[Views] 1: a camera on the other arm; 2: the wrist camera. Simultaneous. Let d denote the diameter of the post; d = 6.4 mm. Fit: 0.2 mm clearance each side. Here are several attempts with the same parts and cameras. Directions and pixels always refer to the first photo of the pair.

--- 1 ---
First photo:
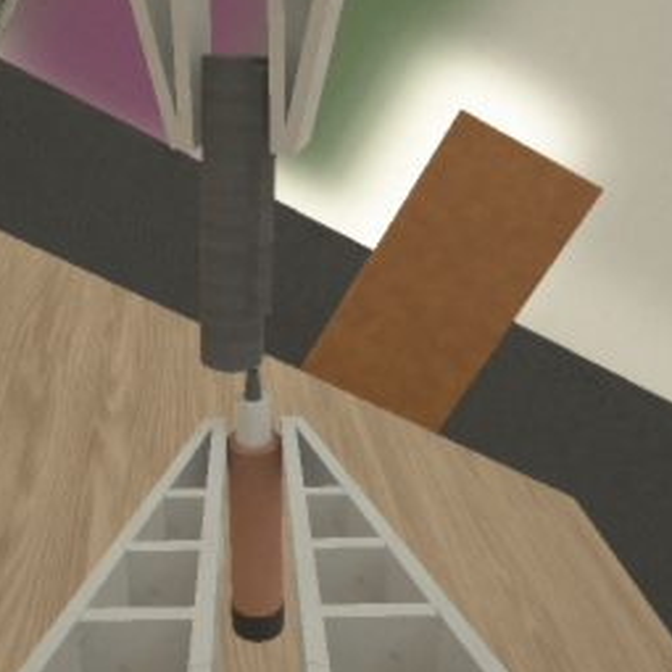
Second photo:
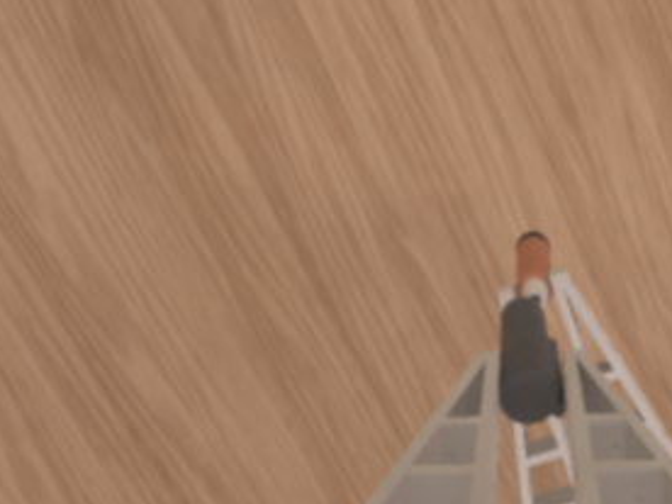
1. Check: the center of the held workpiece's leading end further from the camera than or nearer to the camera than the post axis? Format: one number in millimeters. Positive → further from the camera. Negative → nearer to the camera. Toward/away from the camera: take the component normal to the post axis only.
-1
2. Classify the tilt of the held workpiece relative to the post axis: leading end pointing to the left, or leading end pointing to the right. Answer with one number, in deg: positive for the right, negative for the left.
-2.5
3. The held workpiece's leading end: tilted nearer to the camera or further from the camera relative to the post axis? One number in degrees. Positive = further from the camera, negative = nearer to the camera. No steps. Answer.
-3.3
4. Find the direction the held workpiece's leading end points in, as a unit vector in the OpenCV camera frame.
[-0.02, 0.95, 0.32]

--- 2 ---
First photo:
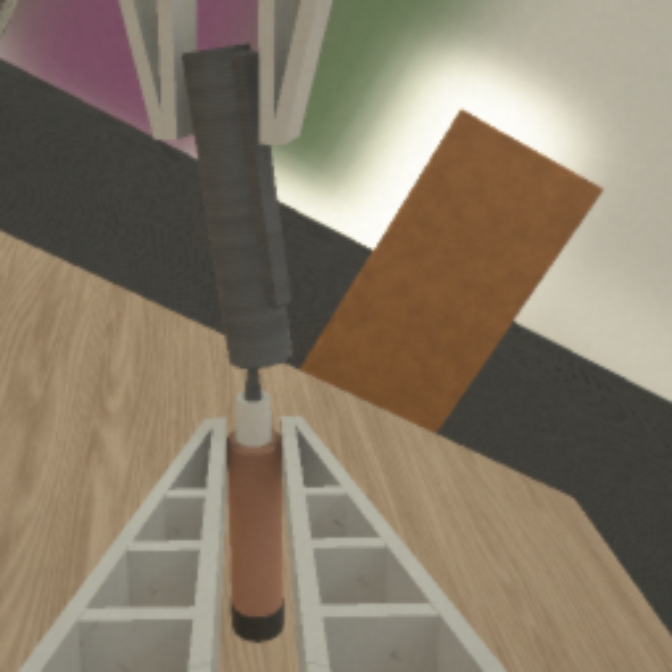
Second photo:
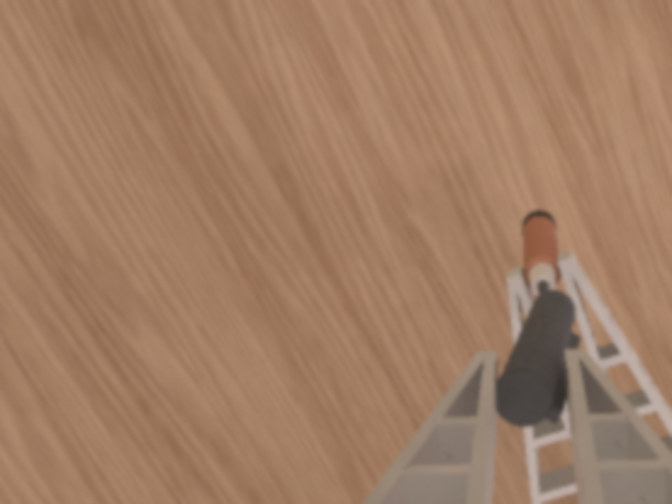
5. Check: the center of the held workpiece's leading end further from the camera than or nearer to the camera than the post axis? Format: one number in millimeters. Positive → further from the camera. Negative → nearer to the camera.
-3
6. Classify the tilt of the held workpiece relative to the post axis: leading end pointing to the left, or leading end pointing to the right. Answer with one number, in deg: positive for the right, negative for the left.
6.9
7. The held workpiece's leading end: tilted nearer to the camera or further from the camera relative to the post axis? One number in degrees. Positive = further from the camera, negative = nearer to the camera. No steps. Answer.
-7.1
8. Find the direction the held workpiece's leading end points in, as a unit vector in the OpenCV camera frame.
[0.14, 0.96, 0.25]

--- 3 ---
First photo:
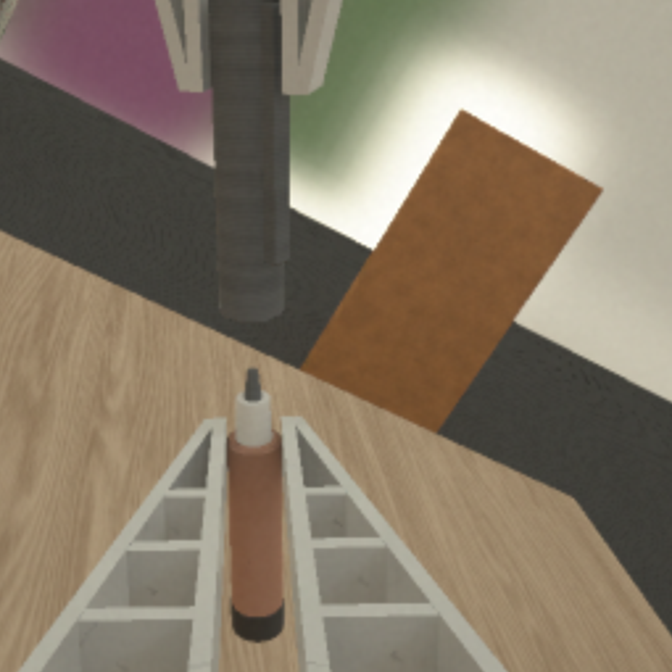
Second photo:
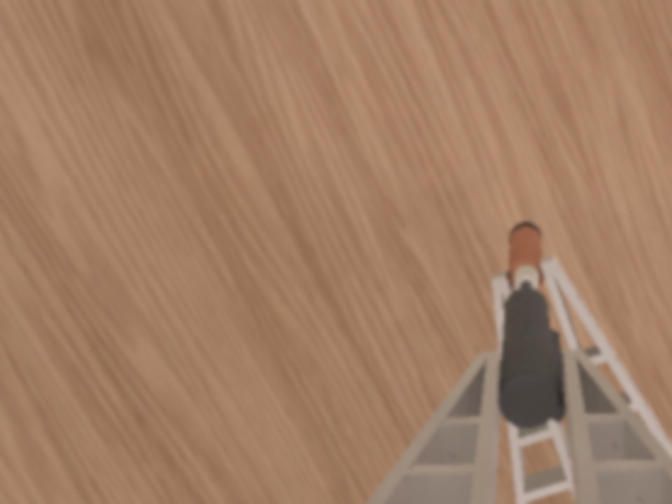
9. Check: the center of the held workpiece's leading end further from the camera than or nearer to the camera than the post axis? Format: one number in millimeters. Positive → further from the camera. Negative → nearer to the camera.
0
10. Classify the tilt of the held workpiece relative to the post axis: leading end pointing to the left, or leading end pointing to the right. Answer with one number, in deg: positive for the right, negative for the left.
0.0
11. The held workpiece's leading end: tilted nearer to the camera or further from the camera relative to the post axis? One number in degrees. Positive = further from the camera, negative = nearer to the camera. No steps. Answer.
0.0
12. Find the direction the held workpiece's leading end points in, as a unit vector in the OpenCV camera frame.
[0.03, 0.93, 0.37]

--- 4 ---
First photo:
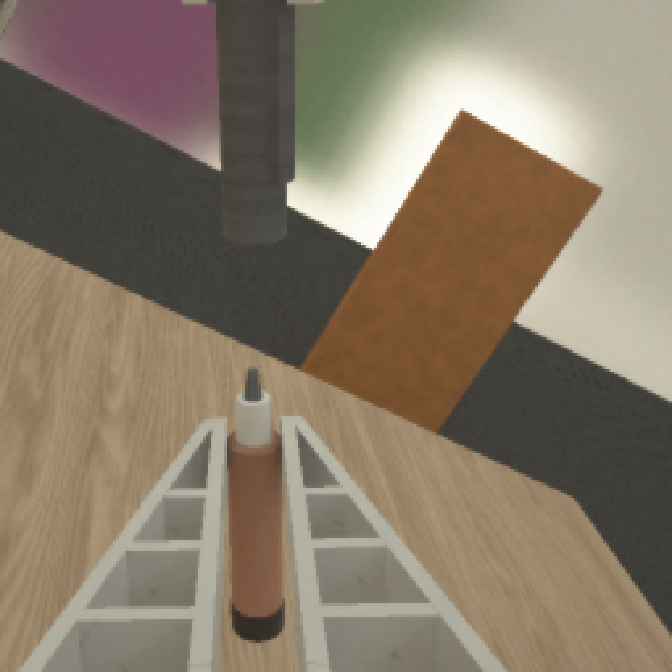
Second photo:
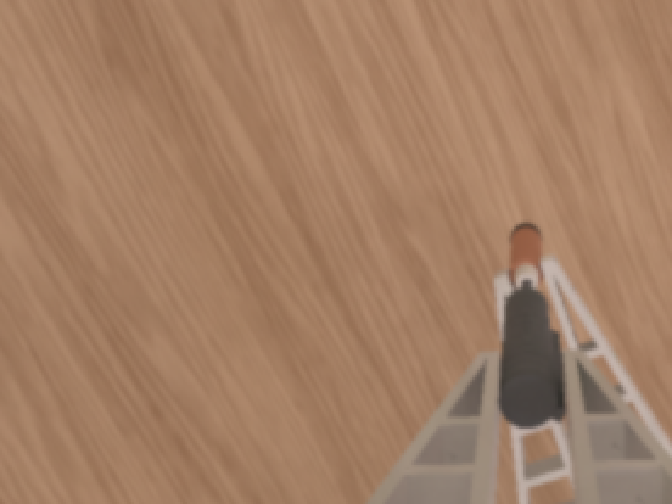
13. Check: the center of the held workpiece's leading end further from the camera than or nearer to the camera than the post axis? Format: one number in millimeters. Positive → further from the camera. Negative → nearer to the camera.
3
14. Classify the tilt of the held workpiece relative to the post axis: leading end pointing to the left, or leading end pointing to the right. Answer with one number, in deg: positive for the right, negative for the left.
0.0
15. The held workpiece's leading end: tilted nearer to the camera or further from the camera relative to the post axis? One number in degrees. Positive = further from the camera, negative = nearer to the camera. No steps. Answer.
0.0
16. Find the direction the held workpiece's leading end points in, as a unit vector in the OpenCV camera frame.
[0.03, 0.93, 0.37]
